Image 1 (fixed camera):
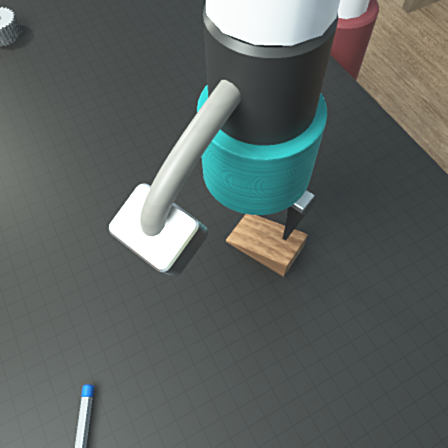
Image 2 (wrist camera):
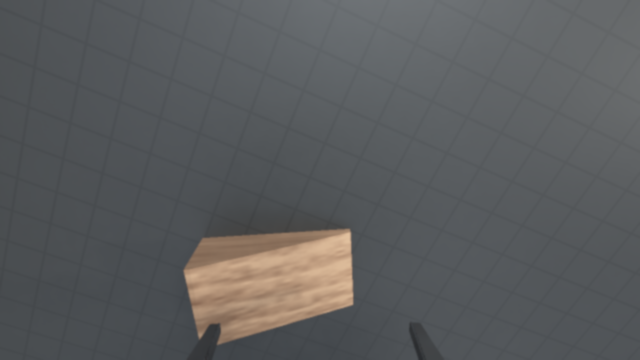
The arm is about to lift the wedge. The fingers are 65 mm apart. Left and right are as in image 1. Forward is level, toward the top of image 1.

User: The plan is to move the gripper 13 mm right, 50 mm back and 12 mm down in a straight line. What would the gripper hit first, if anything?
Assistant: Nothing
